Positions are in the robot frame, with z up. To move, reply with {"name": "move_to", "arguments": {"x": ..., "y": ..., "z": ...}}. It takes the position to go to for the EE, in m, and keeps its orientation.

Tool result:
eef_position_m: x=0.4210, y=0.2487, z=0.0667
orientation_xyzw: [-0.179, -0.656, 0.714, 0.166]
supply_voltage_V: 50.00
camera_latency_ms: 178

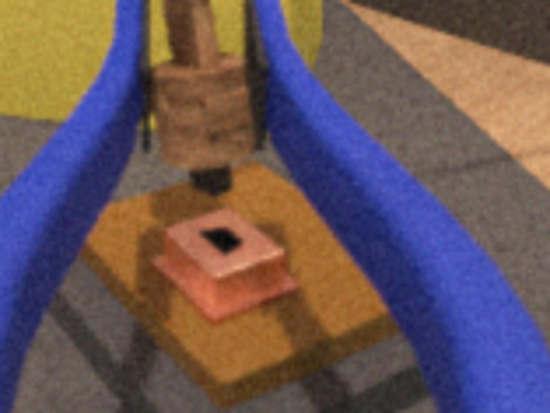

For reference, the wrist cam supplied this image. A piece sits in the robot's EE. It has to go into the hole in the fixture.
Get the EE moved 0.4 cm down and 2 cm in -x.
{"name": "move_to", "arguments": {"x": 0.4010, "y": 0.2487, "z": 0.0627}}
